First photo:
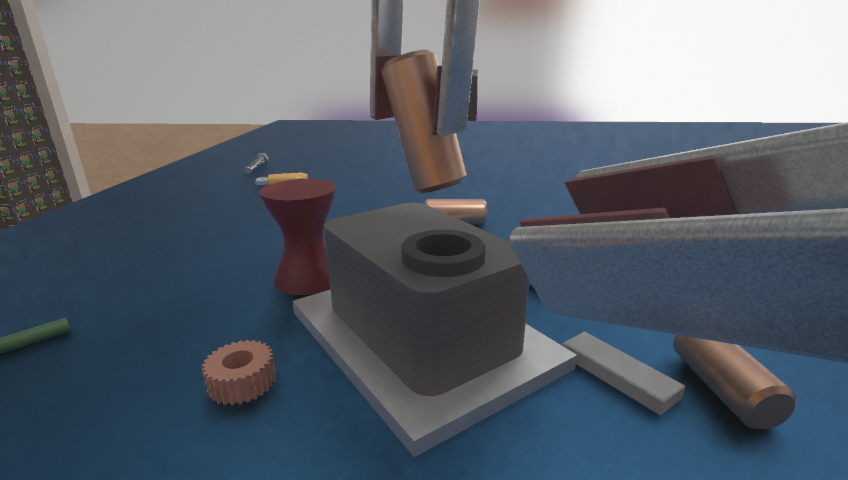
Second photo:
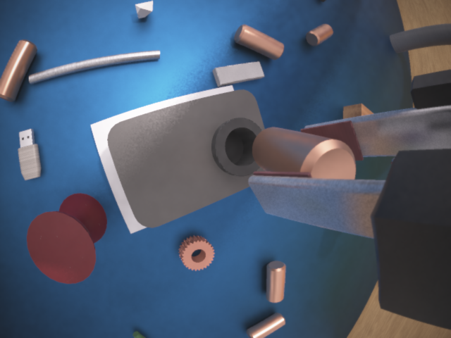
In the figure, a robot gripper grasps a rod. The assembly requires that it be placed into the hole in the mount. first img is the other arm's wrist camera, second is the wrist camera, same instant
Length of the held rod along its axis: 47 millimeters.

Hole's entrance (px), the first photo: [443, 244]
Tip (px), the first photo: [441, 187]
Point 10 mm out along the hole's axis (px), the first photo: [443, 220]
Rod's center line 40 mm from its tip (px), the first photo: [412, 76]
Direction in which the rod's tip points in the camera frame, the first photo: [0.27, 0.94, 0.20]
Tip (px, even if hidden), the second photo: [271, 148]
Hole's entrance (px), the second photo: [242, 146]
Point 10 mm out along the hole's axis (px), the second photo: [252, 146]
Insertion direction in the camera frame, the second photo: [-0.41, -0.06, 0.91]
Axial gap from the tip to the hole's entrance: 24 mm
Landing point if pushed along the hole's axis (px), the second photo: [245, 149]
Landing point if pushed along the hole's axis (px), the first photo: [441, 246]

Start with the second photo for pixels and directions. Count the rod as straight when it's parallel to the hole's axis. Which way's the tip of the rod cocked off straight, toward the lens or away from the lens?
Away

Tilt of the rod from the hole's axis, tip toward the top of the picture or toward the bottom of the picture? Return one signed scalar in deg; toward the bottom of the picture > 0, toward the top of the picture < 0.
-10.0

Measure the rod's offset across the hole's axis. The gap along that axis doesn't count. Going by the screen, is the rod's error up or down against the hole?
The error is down on the screen.

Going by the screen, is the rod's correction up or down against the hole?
The correction is up on the screen.
